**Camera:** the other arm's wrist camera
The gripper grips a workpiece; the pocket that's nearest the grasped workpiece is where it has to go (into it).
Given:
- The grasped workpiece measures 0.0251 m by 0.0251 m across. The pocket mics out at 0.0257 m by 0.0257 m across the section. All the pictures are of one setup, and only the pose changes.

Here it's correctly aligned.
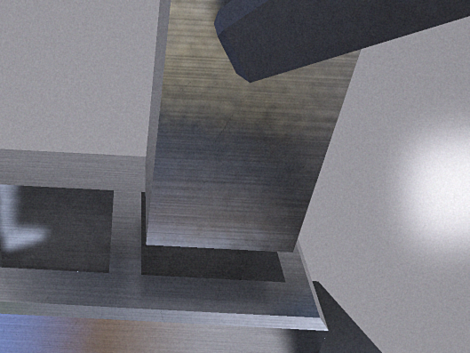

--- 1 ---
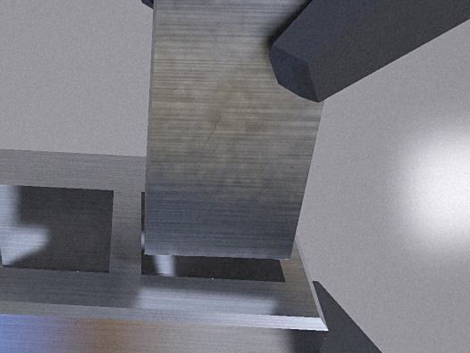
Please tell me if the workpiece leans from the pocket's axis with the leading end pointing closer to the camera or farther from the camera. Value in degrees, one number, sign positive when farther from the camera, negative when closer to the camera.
-9
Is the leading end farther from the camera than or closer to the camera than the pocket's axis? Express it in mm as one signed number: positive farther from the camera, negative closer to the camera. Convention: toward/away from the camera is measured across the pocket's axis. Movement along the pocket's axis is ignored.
0.0

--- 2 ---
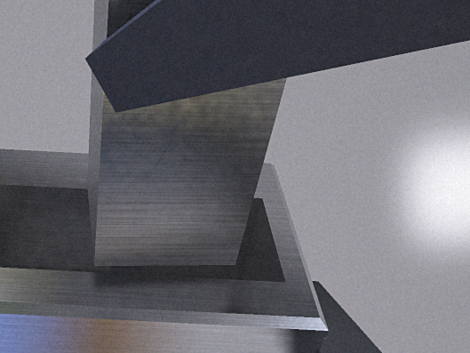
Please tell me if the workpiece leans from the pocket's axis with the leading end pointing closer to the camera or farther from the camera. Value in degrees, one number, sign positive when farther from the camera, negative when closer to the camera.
-1
